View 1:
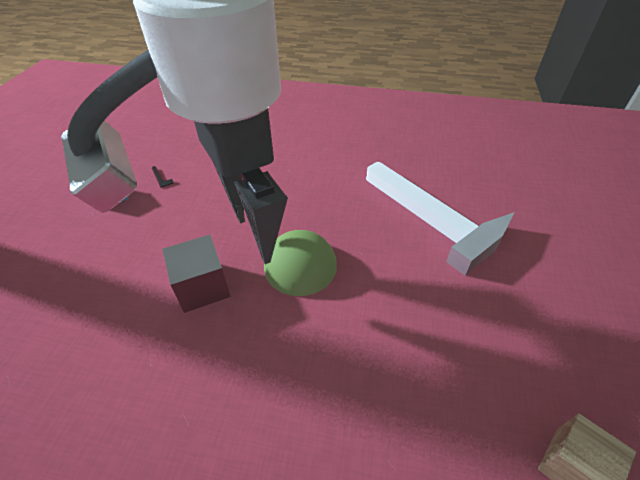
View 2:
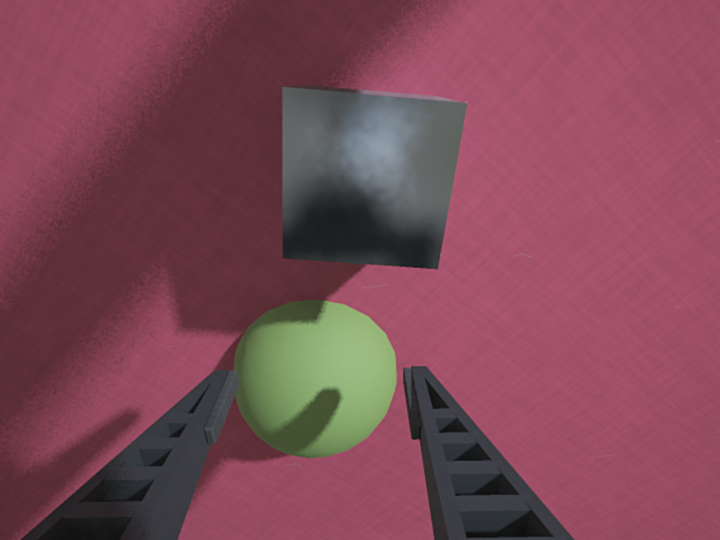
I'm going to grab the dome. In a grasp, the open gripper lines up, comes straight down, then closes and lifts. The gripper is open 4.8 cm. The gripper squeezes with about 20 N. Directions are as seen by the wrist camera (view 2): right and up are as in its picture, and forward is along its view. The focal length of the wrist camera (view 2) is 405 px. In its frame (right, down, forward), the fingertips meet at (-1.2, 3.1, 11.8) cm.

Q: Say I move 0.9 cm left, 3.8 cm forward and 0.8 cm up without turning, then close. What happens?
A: A finger catches its edge, and pushes it aside.

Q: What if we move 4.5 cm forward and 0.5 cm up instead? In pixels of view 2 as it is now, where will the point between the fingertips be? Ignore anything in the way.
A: (331, 333)

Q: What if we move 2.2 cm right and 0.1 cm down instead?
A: (395, 380)

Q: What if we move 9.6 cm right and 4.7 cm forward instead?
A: (566, 344)
